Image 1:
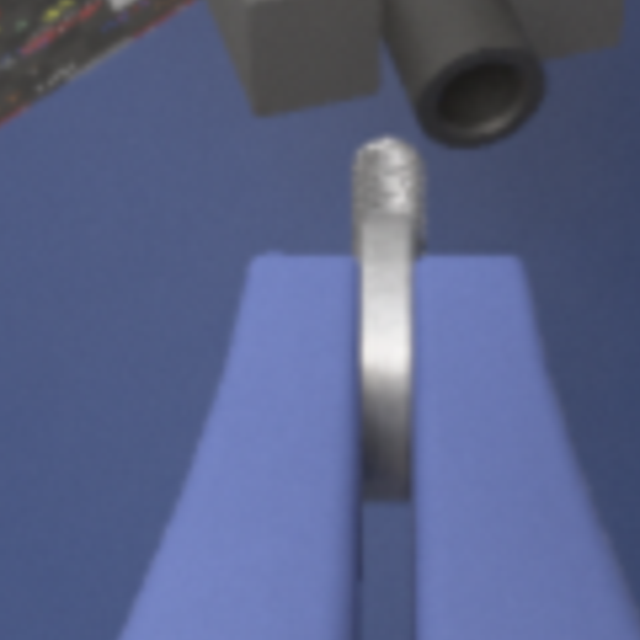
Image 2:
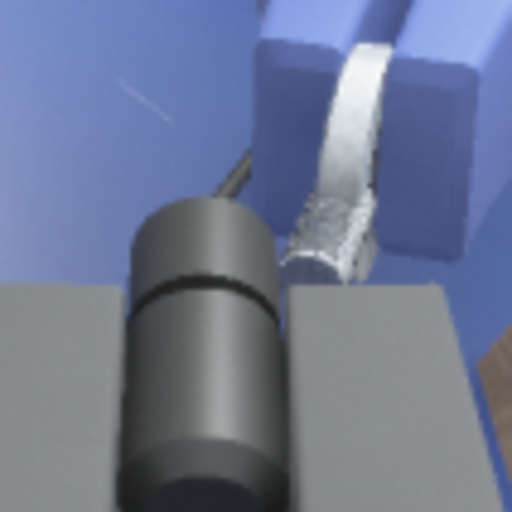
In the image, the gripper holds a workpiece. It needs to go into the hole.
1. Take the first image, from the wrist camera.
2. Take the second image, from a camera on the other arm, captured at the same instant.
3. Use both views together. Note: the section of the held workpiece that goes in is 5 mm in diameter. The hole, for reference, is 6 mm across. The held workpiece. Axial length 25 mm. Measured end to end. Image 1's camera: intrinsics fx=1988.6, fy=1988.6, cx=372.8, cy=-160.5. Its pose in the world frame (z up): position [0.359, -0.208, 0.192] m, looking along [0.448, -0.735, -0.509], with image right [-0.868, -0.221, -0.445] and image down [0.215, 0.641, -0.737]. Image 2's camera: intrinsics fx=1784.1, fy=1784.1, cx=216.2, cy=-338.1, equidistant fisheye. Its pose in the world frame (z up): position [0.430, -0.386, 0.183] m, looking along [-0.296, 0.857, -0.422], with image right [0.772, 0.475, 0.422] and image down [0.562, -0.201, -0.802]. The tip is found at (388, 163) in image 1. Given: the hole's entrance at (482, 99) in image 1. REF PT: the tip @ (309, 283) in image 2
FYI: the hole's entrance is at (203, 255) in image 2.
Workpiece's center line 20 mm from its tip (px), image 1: (387, 410)
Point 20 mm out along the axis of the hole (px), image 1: (585, 320)
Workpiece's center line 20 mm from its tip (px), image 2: (371, 134)
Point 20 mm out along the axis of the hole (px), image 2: (204, 93)
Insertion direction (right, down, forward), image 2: [0.00, 0.31, -0.95]
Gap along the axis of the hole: 1 mm
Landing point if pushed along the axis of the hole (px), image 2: (310, 293)
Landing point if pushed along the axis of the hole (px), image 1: (384, 152)
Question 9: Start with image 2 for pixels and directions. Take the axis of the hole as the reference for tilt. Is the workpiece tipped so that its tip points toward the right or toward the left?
Its tip points toward the left.
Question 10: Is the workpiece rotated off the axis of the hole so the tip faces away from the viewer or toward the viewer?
Toward
